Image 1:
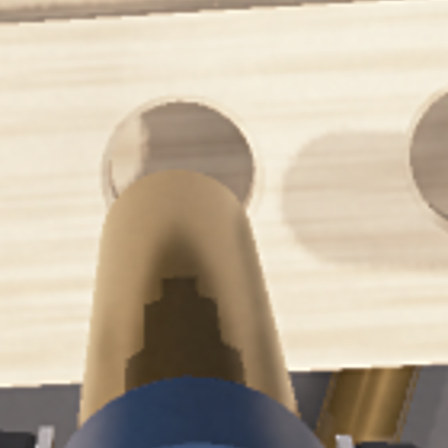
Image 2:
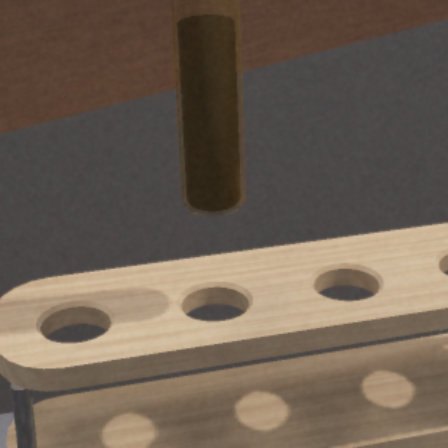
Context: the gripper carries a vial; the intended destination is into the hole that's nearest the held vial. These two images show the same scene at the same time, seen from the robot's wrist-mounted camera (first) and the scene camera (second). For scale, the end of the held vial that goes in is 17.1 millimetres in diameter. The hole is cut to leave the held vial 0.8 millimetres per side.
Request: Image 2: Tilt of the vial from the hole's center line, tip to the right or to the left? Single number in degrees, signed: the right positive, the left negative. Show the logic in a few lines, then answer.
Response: Tip at (214, 203)
50 mm back along its center line: (206, 24)
If it were straight, that would be at (208, 24)
The difference has a component of 2.8 px to the left
At about 3.98 px/mm, that's 2.8 / 3.98 = 0.7 mm
Its tail end leans asin(0.7 / 50) = 1° that way, so its tip points to the right
So: +1

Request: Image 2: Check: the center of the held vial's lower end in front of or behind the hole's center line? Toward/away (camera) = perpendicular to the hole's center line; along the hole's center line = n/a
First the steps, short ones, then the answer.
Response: Tip at (214, 203), hole at (215, 300)
Gap along the axis ≈ 28.8 mm
Pushed straight in, it lands at (216, 296)
Its miss has a component of 3.8 px away from the viewer
Scale that way ≈ 1.9 px/mm
Offset = 3.8 / 1.9 = 2.0 mm
So: Behind

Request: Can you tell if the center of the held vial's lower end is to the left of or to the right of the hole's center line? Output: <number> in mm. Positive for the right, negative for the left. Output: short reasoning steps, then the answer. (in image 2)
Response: Tip at (214, 203), hole at (215, 300)
Gap along the axis ≈ 28.8 mm
Pushed straight in, it lands at (216, 296)
Its miss has a component of 1.9 px to the right
Scale that way ≈ 3.63 px/mm
Offset = 1.9 / 3.63 = 0.5 mm
So: +0.5

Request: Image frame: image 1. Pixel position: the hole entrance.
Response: (182, 176)

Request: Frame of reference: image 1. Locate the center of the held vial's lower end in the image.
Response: (176, 244)

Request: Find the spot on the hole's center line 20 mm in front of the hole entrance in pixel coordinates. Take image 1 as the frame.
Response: (183, 210)

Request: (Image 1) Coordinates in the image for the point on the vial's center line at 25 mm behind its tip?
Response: (180, 307)

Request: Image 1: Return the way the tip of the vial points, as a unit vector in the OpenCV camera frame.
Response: [0.03, 0.01, 1.00]

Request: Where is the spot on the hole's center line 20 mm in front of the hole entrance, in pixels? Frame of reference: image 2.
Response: (213, 236)

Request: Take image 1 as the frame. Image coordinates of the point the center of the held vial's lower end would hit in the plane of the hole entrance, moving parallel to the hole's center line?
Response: (176, 191)
